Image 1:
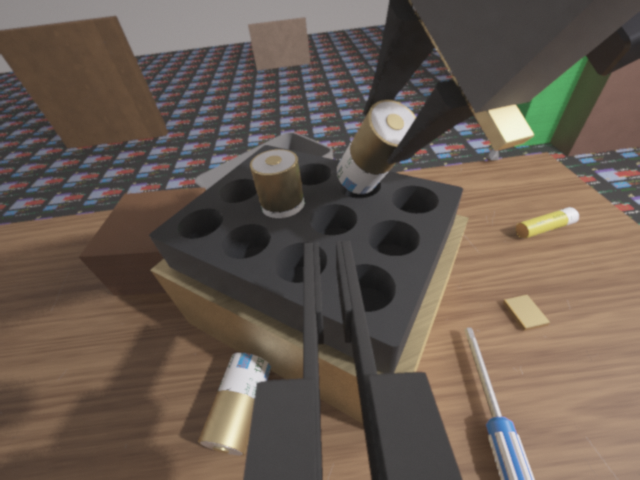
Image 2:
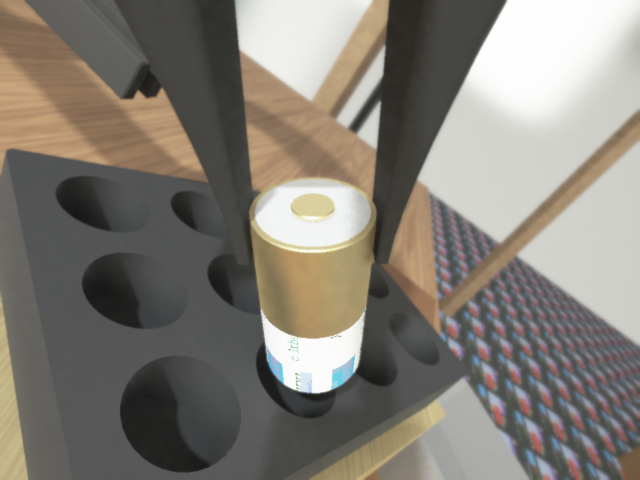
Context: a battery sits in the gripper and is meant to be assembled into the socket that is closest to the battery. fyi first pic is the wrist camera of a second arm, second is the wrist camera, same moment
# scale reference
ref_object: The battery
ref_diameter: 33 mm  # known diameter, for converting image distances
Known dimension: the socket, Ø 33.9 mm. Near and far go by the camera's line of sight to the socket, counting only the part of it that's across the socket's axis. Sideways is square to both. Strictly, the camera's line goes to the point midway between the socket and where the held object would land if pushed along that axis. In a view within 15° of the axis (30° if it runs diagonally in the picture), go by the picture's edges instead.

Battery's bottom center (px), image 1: x=357, y=174
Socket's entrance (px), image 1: x=359, y=185
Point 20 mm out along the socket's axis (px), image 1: x=359, y=163
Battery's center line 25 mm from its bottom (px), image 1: x=370, y=156
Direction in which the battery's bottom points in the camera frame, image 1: [-0.26, 0.31, 0.92]
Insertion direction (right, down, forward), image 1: [0.09, 0.71, 0.70]
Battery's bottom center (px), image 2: x=313, y=350
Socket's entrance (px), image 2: x=297, y=373
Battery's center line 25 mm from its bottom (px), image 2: x=313, y=302
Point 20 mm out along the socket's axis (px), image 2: x=327, y=339
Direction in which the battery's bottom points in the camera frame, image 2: [-0.01, 0.77, 0.63]
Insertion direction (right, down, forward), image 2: [-0.54, 0.72, 0.43]
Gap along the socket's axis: 11.2 mm
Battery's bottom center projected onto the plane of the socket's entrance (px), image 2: x=297, y=368
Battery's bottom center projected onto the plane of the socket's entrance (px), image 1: x=357, y=186
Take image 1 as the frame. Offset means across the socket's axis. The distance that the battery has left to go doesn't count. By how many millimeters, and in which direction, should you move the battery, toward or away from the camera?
1.2 mm away from the camera
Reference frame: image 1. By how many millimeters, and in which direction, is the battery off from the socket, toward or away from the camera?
1.2 mm toward the camera
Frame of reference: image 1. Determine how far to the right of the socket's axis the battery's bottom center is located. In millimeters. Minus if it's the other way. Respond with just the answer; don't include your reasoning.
-2.0
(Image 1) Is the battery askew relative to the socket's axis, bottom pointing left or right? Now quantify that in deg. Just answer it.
21 degrees left
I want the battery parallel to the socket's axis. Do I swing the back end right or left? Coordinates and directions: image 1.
Left
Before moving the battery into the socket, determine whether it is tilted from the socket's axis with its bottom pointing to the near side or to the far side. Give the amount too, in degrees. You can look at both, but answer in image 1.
26 degrees to the far side
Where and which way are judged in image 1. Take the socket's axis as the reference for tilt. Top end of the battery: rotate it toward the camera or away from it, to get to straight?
Away
